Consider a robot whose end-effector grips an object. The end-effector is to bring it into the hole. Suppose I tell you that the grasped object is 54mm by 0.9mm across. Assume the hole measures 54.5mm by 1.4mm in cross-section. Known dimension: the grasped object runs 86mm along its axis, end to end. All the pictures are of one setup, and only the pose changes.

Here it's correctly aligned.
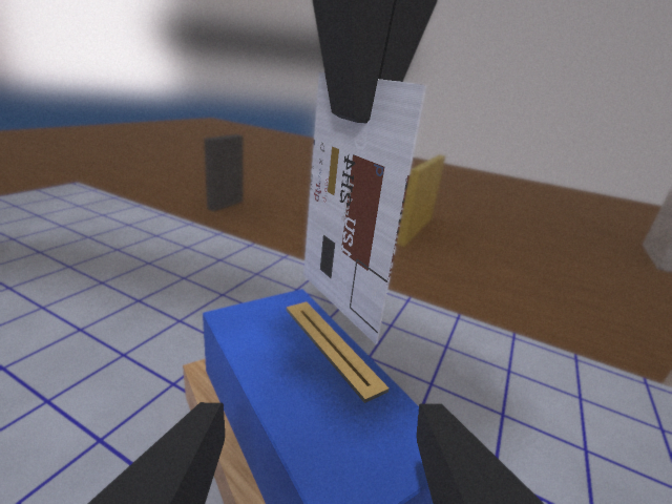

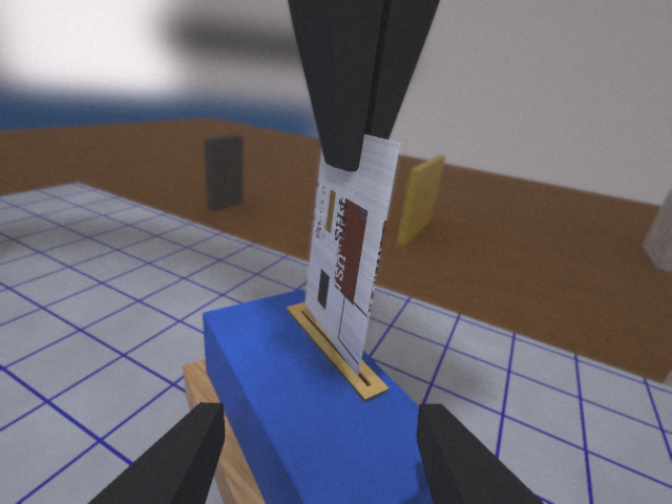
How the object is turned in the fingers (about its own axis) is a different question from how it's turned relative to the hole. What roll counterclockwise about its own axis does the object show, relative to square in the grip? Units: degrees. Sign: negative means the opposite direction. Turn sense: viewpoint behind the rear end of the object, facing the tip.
-8

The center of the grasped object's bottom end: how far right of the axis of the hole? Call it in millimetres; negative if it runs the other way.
-2

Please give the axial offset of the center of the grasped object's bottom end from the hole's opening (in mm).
2 mm
